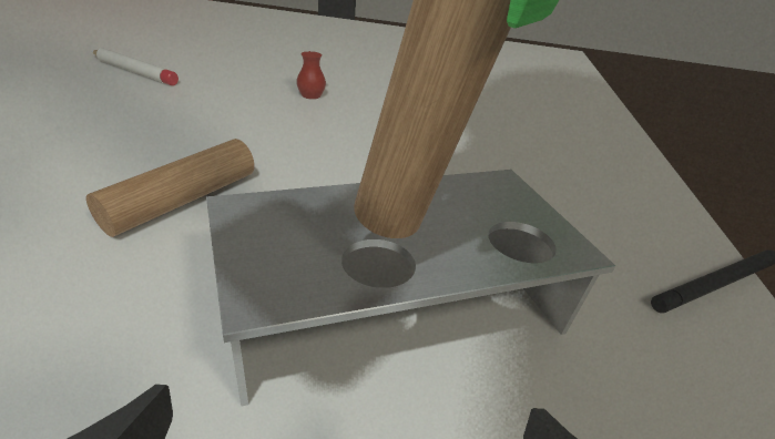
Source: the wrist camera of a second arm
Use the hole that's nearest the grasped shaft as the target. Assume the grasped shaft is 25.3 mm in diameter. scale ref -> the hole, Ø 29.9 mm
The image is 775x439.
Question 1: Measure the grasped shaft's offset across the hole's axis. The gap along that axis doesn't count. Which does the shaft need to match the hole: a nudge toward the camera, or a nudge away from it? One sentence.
It needs a nudge away from the camera.

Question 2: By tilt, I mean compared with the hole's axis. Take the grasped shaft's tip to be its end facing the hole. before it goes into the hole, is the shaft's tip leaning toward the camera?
no

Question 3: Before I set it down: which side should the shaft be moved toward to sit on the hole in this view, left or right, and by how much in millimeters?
Left, 1 millimeter

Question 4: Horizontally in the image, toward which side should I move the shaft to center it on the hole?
The left.

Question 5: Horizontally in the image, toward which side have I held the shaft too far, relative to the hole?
The right.

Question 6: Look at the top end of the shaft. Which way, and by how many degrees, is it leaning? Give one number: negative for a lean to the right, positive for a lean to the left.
-9°

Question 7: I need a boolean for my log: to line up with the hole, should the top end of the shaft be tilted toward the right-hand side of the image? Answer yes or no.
no

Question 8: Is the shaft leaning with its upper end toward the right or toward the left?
Its upper end is leaning toward the right.
